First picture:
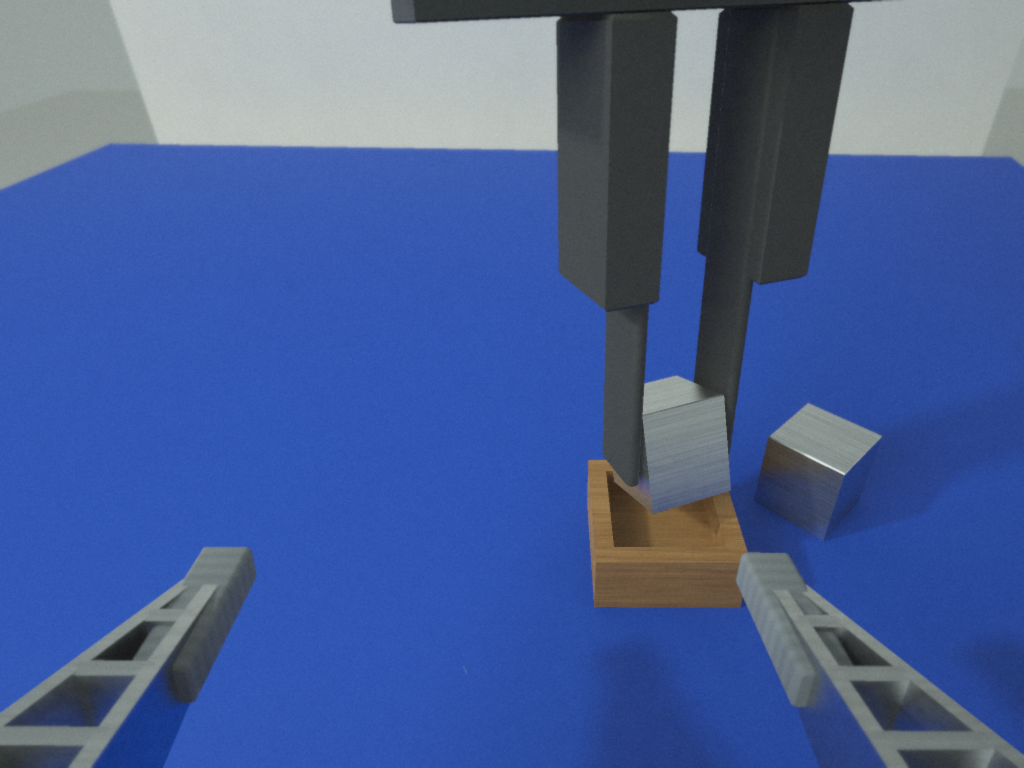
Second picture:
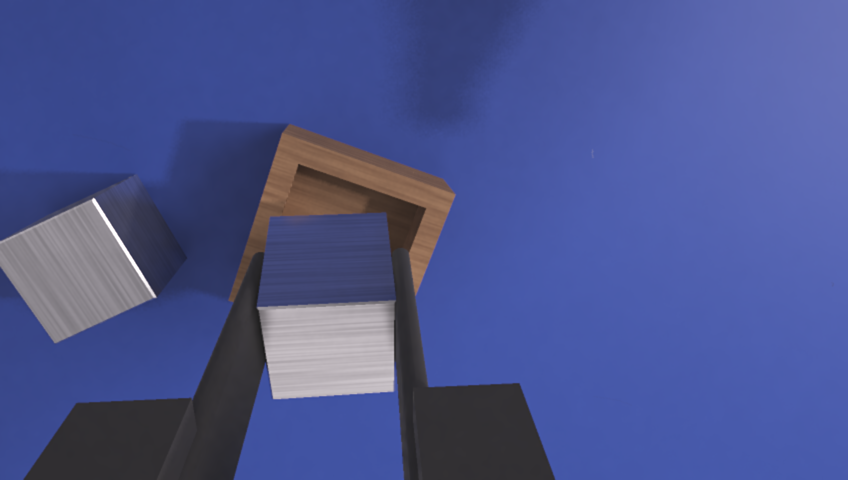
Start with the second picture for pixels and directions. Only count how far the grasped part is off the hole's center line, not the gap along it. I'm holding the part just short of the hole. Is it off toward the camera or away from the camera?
It's off away from the camera.

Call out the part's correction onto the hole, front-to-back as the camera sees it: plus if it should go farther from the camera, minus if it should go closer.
-0.6 mm

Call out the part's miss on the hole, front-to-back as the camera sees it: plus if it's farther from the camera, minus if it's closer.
+0.6 mm

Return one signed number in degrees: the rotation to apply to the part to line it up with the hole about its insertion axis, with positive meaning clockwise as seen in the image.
21

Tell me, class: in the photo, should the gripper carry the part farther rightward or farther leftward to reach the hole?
It should carry it farther rightward.

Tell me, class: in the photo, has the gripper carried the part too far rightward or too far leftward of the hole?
It has carried it too far leftward.

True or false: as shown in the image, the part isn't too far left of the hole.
False

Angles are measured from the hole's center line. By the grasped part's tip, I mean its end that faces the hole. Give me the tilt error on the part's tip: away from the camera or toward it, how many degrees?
Toward the camera, 20°

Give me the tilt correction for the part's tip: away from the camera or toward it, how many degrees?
Away from the camera, 20°
